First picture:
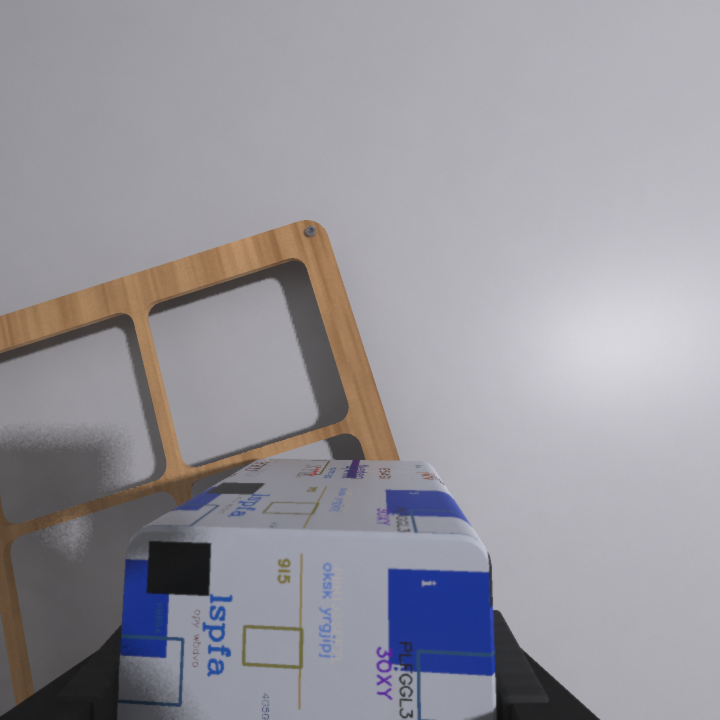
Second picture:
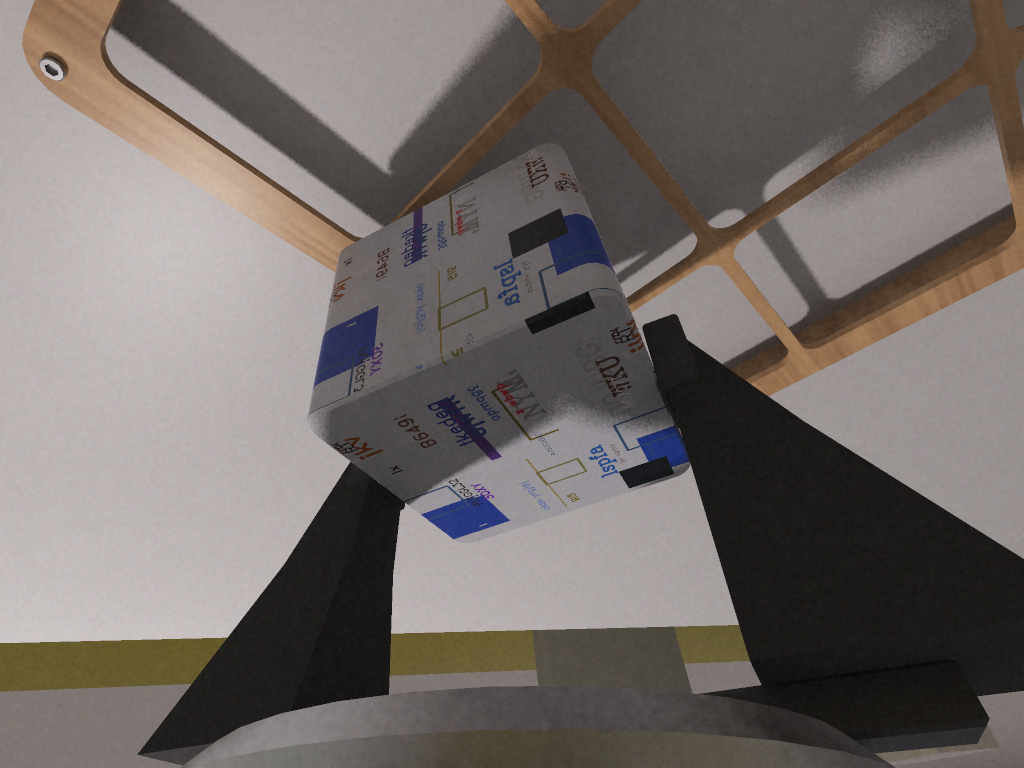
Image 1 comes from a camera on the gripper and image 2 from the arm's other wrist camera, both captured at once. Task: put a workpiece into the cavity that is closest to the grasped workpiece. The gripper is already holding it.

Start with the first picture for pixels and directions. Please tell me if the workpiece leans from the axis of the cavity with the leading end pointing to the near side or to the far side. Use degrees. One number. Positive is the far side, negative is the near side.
-2
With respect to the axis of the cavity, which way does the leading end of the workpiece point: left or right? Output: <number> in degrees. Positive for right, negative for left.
1
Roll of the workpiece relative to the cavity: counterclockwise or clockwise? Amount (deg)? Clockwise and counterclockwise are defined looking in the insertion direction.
18° clockwise
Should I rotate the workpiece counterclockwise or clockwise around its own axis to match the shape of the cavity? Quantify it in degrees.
18° counterclockwise
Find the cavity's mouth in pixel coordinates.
(295, 548)
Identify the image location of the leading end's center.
(340, 557)
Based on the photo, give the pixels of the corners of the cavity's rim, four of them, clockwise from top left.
(183, 484), (356, 429), (414, 617), (229, 675)
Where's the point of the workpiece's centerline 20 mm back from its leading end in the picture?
(330, 598)
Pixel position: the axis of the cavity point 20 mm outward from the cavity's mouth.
(277, 583)
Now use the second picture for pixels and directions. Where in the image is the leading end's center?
(495, 289)
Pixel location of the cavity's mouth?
(547, 254)
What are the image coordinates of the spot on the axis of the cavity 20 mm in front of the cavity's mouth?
(558, 305)
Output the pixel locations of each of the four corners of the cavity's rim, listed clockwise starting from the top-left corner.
(379, 259), (565, 75), (707, 249), (535, 366)
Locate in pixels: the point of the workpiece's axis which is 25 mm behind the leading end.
(505, 355)
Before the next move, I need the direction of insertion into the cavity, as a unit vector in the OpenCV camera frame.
[-0.08, -0.75, 0.65]
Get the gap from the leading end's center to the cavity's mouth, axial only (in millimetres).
5
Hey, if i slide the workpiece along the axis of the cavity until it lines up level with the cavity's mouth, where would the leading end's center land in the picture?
(494, 277)
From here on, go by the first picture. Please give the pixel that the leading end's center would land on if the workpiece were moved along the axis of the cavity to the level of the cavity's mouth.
(341, 549)
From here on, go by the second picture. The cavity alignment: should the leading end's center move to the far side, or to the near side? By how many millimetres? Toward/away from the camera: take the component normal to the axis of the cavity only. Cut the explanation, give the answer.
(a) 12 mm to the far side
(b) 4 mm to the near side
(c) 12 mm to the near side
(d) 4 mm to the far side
b
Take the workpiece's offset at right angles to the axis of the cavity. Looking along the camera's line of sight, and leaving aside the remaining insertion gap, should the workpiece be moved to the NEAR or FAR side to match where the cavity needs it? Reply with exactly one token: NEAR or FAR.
NEAR
